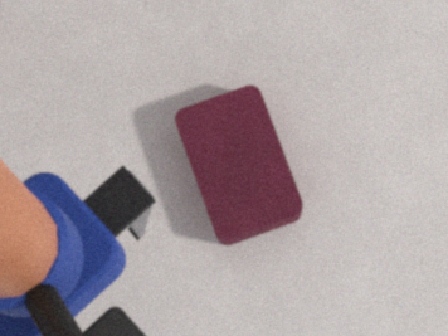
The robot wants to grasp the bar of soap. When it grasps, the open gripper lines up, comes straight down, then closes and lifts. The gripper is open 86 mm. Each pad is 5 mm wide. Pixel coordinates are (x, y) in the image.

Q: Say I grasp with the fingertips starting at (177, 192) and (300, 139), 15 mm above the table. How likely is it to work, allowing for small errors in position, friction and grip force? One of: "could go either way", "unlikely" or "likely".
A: likely
